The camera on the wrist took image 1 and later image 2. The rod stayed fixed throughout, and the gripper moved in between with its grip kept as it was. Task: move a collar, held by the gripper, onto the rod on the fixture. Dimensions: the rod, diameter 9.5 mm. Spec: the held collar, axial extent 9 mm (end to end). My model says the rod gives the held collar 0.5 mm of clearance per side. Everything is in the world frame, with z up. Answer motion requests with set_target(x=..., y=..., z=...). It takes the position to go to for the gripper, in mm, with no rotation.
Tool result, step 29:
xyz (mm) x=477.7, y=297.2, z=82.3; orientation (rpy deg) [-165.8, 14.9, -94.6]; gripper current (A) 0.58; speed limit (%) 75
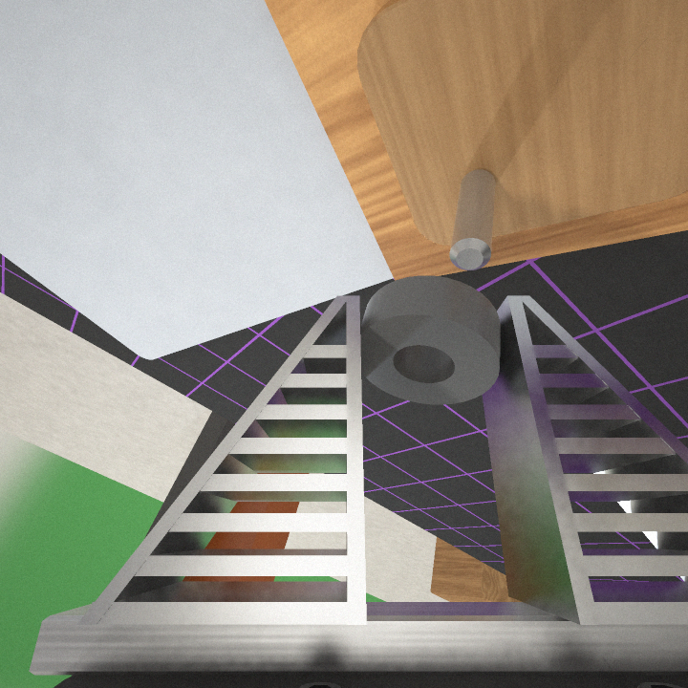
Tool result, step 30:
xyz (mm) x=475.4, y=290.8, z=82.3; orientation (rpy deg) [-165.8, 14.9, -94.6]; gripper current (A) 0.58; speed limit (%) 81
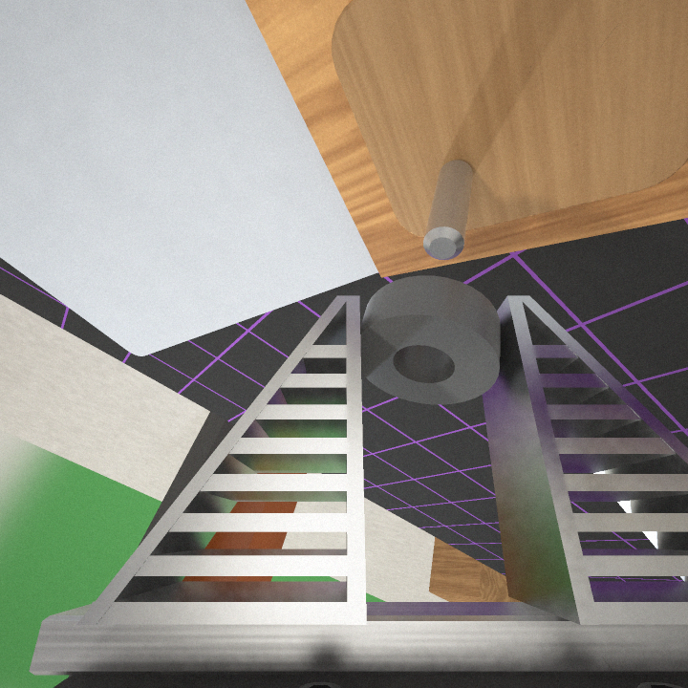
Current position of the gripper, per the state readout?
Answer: x=475.4, y=290.8, z=82.3

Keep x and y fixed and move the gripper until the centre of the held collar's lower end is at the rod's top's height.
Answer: set_target(x=475.4, y=290.8, z=53.7)
